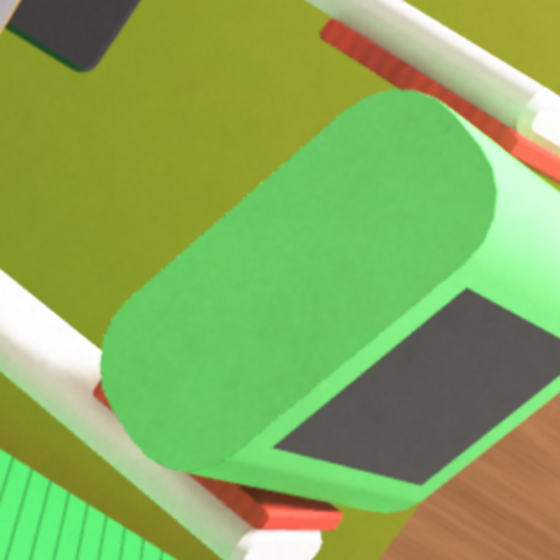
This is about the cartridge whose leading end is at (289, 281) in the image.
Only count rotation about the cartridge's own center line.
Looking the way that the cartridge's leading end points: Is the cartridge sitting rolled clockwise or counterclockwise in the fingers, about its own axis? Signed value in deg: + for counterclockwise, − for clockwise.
16
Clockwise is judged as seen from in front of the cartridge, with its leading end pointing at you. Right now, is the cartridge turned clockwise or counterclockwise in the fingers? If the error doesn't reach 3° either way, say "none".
Clockwise
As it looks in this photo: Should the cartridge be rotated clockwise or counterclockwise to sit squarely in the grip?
Counterclockwise
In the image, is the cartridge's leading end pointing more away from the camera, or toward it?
Toward
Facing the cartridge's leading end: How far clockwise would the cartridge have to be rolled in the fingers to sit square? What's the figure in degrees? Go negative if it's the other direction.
-16
